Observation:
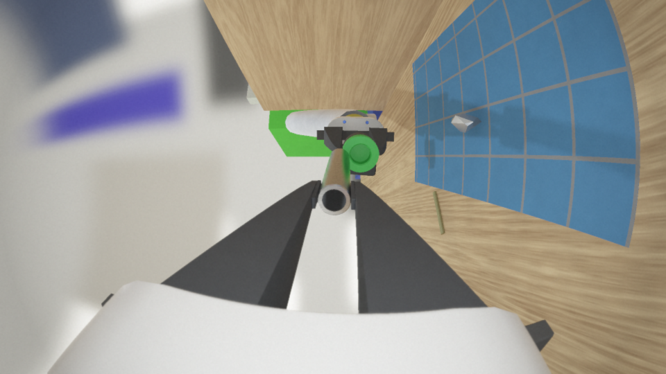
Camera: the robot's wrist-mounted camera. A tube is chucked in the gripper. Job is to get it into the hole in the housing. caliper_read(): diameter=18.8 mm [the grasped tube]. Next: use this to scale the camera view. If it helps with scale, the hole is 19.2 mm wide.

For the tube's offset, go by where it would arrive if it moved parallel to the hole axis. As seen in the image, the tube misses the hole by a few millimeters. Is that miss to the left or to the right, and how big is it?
To the left, 20 mm

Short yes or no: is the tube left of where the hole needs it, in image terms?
Yes

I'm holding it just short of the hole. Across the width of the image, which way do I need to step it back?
To the right.

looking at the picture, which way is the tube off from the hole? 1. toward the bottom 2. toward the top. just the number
1

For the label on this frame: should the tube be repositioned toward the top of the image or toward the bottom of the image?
Top

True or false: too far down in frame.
True
